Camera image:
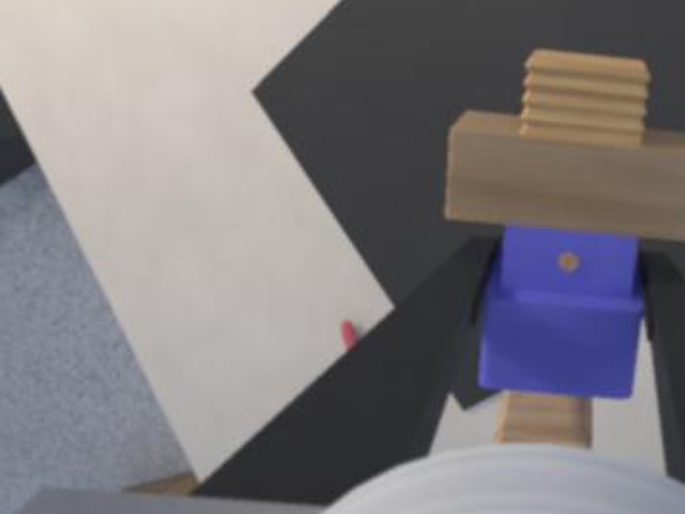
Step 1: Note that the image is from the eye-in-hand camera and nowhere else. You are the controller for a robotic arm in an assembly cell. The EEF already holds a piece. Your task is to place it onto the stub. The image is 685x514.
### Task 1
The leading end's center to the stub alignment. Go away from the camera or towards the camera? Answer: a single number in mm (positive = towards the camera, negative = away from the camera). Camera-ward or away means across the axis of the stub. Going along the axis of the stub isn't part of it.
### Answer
5

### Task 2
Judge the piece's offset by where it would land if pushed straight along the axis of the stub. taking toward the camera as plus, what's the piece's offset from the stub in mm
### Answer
-5 mm
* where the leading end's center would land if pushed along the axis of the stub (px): [558, 399]
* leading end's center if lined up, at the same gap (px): [546, 364]

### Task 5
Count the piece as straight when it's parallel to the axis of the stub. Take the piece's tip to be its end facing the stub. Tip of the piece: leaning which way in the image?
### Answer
Left

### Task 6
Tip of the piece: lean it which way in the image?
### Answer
Right

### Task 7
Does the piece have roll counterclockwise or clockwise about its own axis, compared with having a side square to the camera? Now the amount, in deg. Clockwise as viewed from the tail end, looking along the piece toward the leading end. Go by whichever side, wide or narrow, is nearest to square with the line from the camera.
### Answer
0 degrees

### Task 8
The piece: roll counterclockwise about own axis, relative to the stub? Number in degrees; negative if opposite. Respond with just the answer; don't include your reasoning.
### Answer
0

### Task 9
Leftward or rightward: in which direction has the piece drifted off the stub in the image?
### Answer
Rightward

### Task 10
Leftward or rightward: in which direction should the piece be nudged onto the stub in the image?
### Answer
Leftward
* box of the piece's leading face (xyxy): [477, 312, 633, 401]

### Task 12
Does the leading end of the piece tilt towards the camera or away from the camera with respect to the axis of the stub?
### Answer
towards

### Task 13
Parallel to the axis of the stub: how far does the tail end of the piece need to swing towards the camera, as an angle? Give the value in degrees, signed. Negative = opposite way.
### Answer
6

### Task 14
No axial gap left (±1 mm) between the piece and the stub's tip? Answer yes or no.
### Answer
no
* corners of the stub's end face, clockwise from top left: [511, 384], [586, 387], [584, 442], [500, 440]
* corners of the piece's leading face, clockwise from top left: [499, 312], [626, 324], [633, 401], [477, 388]
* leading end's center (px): [559, 352]
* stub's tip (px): [545, 412]
